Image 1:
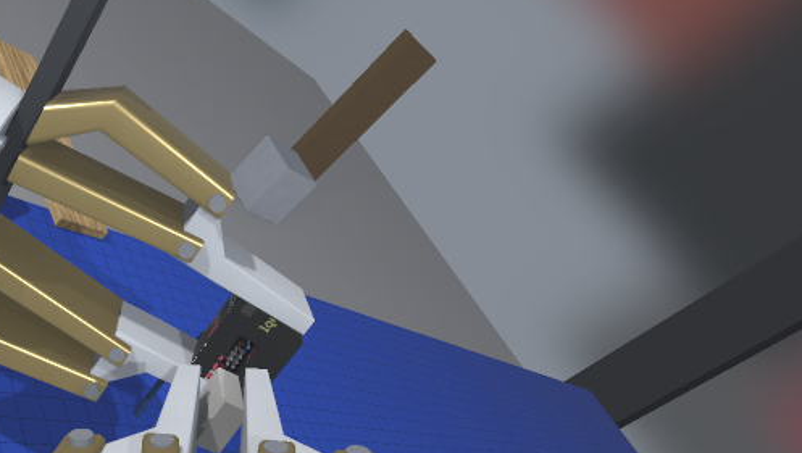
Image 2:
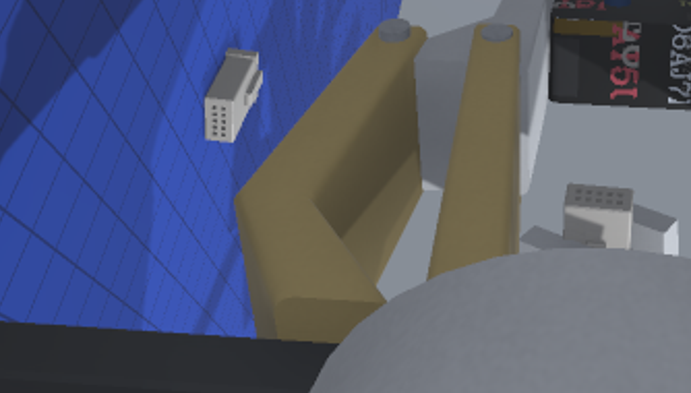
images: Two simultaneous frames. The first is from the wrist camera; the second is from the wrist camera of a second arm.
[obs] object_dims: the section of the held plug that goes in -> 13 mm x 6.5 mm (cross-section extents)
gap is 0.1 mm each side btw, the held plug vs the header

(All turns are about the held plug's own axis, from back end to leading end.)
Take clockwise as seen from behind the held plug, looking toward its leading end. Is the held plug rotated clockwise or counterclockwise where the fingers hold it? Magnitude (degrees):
29° clockwise
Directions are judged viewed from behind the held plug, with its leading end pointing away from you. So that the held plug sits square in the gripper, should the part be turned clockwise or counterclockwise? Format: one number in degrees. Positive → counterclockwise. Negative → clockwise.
29
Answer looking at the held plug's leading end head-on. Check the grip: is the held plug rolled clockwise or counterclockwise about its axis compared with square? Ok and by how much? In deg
29° counterclockwise
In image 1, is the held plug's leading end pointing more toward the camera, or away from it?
away
